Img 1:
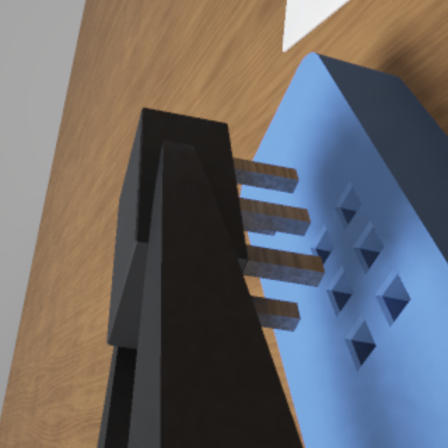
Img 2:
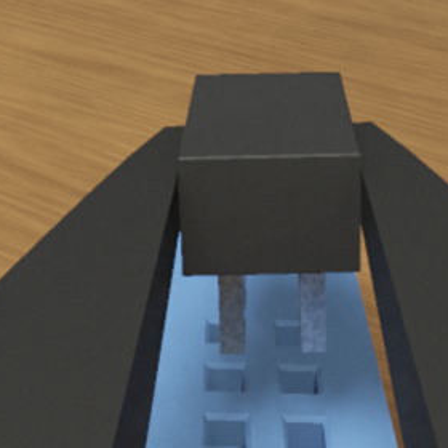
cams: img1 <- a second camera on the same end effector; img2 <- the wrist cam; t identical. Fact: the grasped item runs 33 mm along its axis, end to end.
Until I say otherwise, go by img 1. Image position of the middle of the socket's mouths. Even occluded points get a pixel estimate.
[353, 269]
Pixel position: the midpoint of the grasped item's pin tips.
[295, 245]
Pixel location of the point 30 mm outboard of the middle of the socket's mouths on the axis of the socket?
[207, 240]
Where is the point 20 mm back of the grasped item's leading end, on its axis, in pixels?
[193, 228]
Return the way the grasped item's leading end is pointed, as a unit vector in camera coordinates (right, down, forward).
[0.98, 0.19, 0.12]
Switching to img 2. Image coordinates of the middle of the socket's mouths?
[263, 377]
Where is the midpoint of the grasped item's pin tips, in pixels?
[272, 303]
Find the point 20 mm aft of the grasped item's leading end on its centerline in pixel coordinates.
[270, 187]
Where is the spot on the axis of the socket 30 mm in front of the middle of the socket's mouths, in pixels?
[279, 210]
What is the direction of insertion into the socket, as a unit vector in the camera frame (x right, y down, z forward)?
[-0.09, 0.96, 0.26]
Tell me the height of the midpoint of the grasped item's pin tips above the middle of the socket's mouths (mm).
12
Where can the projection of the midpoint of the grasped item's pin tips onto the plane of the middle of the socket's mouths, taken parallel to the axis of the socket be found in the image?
[265, 366]
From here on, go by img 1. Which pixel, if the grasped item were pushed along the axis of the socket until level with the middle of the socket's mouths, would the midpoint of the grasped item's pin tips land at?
[349, 256]
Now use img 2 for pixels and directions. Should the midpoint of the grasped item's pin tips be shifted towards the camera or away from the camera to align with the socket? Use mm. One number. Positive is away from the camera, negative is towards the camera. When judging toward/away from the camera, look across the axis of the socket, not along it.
-3
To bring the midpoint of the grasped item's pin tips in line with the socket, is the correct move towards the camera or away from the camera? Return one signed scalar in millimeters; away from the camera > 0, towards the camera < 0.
-3
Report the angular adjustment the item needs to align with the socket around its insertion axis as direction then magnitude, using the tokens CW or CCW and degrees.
CCW 3
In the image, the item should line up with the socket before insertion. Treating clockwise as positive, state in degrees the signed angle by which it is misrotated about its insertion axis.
+3°
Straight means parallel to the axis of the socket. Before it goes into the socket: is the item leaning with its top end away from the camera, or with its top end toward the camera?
away
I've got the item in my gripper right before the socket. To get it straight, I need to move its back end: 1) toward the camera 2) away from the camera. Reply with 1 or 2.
1
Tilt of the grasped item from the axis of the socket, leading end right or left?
Right
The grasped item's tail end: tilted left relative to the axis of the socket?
Yes
